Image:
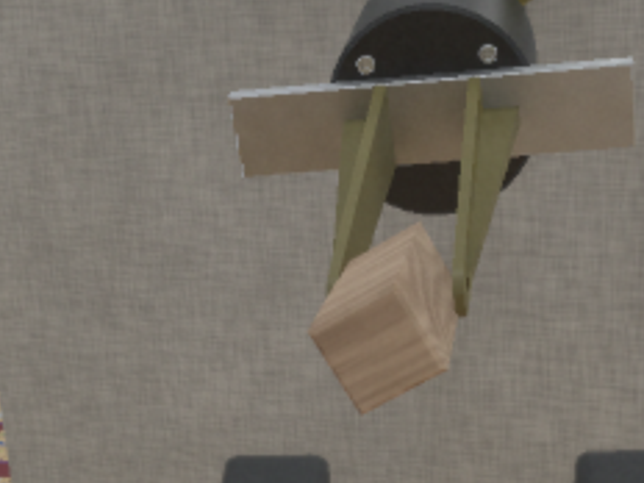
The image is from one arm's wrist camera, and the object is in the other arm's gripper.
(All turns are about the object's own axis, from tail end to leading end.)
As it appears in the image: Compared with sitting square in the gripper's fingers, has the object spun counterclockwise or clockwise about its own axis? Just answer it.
counterclockwise
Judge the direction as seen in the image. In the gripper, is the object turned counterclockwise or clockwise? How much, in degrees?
25° counterclockwise
